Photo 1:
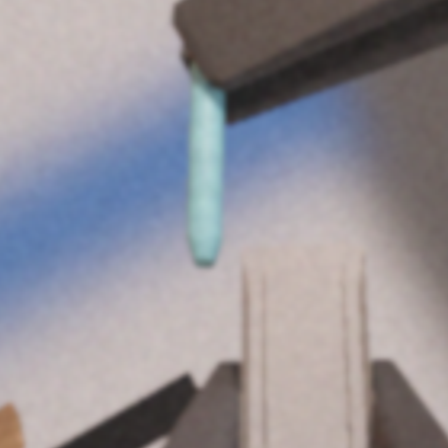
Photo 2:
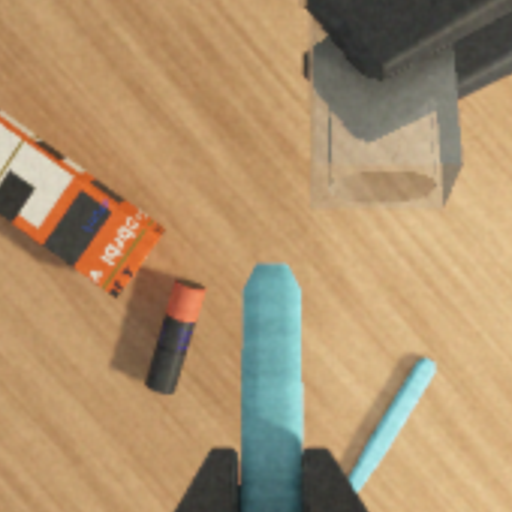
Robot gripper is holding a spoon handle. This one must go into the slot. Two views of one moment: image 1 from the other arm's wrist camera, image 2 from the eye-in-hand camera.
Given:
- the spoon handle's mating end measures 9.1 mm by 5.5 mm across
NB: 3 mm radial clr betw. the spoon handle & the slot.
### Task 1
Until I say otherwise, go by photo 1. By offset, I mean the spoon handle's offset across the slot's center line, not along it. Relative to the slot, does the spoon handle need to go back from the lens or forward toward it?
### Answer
Forward toward the lens, 17 mm.
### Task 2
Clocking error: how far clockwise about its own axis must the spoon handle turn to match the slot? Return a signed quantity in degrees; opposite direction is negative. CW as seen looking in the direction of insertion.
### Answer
0
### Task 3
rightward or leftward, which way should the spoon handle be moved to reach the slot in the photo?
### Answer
rightward
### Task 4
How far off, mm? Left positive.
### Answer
15 mm
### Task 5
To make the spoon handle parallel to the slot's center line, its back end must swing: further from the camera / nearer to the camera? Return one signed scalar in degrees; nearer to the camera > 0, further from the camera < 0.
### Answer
0
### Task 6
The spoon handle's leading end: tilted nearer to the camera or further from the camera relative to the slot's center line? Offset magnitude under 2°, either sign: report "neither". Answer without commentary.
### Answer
neither
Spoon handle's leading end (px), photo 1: (203, 263)
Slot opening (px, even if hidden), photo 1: (302, 270)
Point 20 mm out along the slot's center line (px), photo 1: (299, 142)
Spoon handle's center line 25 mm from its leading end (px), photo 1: (206, 123)
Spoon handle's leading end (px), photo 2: (271, 266)
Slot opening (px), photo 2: (382, 187)
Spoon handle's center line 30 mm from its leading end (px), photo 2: (271, 462)
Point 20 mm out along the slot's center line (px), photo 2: (388, 323)
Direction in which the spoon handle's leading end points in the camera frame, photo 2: [0.04, -0.92, 0.38]
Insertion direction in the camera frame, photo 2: [0.04, -0.92, 0.38]
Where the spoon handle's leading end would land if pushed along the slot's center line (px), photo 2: (271, 226)
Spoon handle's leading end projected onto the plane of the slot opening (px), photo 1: (203, 305)
